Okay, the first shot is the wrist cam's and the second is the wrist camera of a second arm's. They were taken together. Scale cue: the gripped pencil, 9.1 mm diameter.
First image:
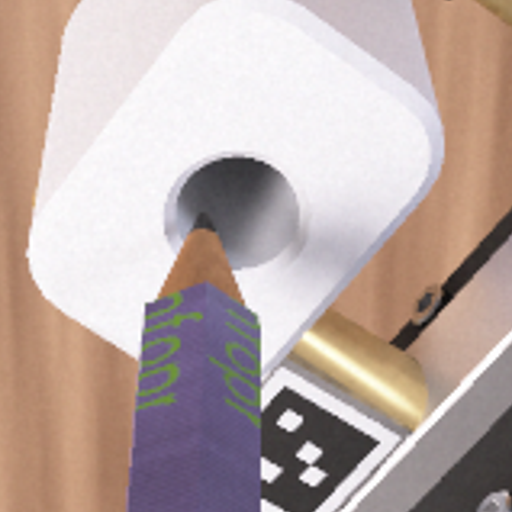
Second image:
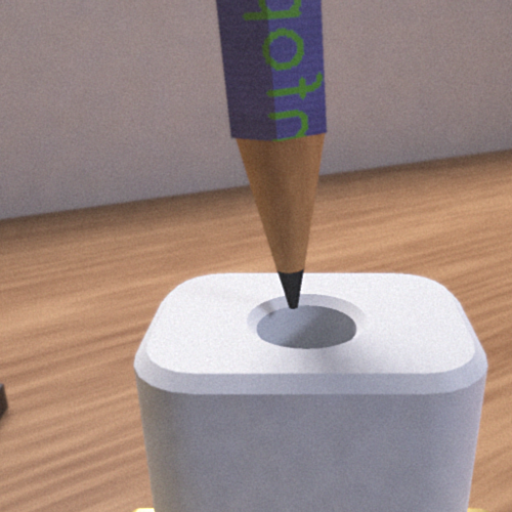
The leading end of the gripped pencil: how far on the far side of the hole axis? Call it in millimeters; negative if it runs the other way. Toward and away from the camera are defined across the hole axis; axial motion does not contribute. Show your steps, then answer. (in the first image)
The first image: leading end at (203, 217), hole at (237, 219)
The second image: leading end at (293, 307), hole at (306, 318)
Let g be the gap along the axis, d the offset away from the first image's camera, and s the offset to the right in the first image
s ≈ -2.5 mm
In the first image it looks -0.2 mm out along the axis: 0.44 g + 0.9 d + 0.02 s = -0.2
In the second image it looks 1.2 mm out along the axis: 0.89 g - 0.28 d - 0.36 s = 1.2
Solving: g = 0.2 mm, d = -0.3 mm
Answer: -0.3

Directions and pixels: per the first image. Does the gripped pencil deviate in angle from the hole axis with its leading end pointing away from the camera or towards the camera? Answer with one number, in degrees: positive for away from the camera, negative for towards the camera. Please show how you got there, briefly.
If it were straight, the gripped pencil would be seen about 26° from end-on
It's seen about 29° from end-on
Its tail end leans 29 - 26 = 3° away from the camera, so its leading end points towards the camera
Answer: -3
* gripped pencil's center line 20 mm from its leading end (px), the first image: (197, 362)
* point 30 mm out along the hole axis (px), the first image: (243, 429)
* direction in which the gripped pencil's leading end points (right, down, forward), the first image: [0.03, -0.60, 0.80]
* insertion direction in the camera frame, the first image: [0.01, -0.56, 0.83]
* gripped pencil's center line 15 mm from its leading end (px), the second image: (281, 151)
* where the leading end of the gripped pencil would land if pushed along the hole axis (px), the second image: (293, 308)
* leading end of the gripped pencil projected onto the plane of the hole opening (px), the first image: (203, 216)

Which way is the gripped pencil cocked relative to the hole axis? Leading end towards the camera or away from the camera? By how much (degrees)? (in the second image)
1 degree away

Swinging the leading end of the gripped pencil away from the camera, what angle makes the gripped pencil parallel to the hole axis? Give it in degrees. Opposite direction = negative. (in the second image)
-1
